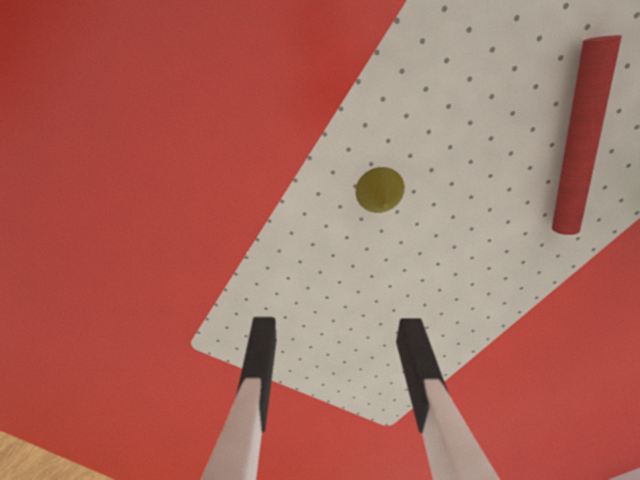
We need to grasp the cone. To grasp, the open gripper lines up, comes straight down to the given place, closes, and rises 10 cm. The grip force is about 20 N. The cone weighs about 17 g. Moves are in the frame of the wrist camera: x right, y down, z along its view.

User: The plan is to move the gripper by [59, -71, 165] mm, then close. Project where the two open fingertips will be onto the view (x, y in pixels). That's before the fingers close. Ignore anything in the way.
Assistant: [369, 198] and [425, 199]

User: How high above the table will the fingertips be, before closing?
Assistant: 18 mm

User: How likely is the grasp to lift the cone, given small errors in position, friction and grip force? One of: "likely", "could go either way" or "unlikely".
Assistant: could go either way

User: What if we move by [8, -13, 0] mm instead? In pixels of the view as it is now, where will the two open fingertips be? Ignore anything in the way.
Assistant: [296, 295] and [417, 297]

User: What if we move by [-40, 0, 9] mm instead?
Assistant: [183, 324] and [297, 325]
